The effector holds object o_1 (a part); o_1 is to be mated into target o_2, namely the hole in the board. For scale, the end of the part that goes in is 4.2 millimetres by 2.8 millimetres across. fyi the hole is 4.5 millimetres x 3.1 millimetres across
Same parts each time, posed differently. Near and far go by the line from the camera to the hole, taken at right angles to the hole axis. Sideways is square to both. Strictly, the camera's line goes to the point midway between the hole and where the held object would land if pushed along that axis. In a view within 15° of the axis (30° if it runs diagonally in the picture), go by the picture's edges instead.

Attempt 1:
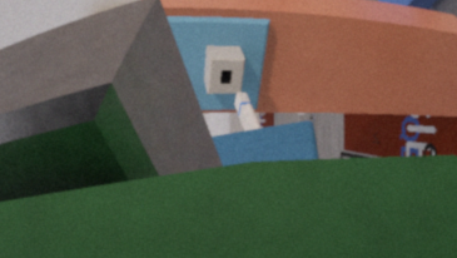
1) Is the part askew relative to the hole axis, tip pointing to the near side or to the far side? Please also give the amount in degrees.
0°

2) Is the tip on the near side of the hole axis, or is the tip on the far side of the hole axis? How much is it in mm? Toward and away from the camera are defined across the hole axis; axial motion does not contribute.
3.4 mm to the far side

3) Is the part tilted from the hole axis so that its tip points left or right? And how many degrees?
1° left

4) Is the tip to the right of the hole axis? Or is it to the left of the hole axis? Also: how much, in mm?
1.8 mm right

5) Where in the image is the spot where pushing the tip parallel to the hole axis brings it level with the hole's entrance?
(235, 84)

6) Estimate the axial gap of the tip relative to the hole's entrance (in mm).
7.9

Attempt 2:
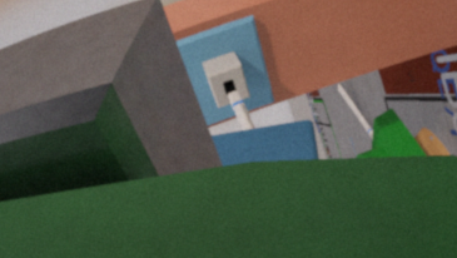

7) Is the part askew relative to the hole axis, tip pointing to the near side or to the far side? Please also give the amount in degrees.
0°

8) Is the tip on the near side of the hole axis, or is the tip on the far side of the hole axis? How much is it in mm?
0.0 mm

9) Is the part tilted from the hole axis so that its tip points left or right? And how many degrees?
0°

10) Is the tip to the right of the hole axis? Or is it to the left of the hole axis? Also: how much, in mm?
0.0 mm

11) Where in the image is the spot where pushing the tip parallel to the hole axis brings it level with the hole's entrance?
(229, 87)

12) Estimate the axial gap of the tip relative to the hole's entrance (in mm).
5.9

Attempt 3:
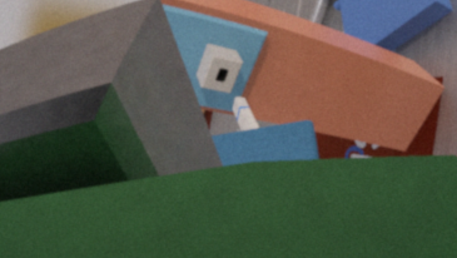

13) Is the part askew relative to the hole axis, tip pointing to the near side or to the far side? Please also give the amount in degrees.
3° to the far side

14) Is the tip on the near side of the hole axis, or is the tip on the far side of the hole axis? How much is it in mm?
0.8 mm to the far side

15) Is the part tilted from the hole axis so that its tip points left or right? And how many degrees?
1° right

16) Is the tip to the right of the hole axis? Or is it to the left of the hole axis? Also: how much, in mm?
0.8 mm right

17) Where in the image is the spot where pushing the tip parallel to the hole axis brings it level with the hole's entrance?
(225, 76)

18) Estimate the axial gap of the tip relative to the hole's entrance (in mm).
16.4

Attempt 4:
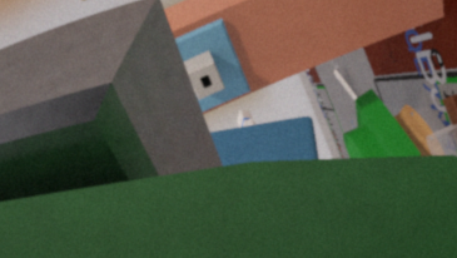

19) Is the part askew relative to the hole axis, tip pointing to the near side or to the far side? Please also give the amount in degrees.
8° to the far side

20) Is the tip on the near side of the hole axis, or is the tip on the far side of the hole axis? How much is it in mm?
0.4 mm to the near side

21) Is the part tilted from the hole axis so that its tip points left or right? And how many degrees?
1° right

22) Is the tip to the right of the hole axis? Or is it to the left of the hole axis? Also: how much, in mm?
6.0 mm right

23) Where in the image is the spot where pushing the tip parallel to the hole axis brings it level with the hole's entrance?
(222, 73)

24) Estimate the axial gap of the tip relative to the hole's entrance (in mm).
26.5

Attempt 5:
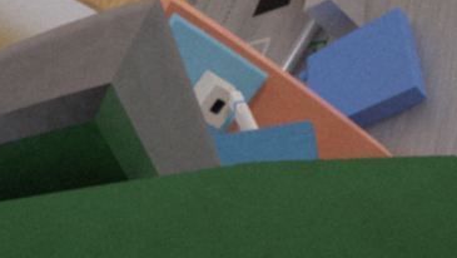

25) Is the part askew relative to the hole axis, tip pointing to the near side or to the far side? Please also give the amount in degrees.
2° to the near side

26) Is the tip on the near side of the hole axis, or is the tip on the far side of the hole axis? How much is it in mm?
0.5 mm to the near side

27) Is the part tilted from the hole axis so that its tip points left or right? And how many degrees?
6° right

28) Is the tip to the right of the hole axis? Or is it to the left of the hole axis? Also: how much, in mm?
5.1 mm right

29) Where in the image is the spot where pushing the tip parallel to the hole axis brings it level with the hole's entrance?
(232, 94)

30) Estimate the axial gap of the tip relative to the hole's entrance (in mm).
2.0

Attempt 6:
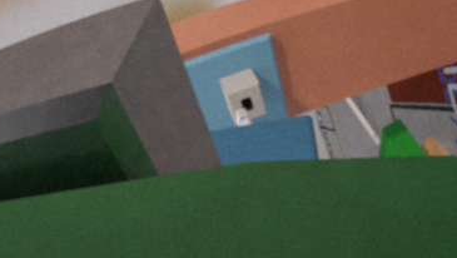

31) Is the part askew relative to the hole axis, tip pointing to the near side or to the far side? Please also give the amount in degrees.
8° to the far side

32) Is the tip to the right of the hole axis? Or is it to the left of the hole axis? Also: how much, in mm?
2.8 mm left

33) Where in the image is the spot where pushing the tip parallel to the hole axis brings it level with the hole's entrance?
(237, 107)

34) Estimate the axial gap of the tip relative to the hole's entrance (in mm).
4.2

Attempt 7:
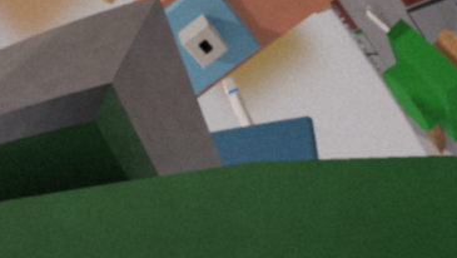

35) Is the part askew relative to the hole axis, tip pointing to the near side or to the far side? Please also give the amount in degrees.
6° to the near side

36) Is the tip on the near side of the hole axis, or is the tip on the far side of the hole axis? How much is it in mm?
2.8 mm to the far side

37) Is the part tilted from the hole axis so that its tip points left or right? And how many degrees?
0°

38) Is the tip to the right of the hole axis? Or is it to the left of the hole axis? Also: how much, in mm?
1.4 mm right

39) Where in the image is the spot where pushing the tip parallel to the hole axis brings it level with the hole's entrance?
(213, 52)

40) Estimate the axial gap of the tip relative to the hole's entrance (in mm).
20.6

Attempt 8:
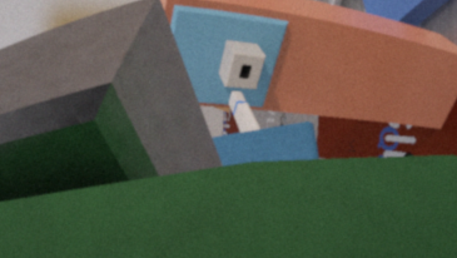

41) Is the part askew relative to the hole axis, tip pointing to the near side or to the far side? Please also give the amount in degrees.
0°

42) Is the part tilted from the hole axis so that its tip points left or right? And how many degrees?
0°

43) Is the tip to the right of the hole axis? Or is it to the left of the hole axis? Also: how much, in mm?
5.8 mm left

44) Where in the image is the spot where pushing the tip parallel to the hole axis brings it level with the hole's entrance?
(226, 79)

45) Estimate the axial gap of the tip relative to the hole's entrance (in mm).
10.6
